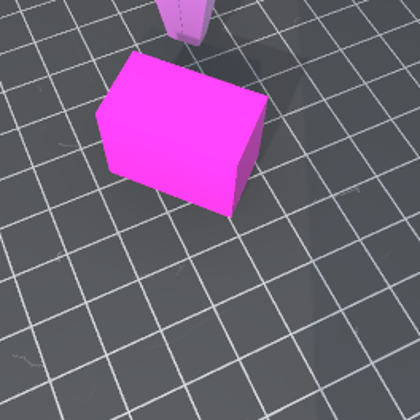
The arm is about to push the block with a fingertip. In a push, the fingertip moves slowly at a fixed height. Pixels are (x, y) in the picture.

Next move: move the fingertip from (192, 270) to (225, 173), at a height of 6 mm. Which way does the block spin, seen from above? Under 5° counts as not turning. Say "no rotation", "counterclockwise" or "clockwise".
counterclockwise
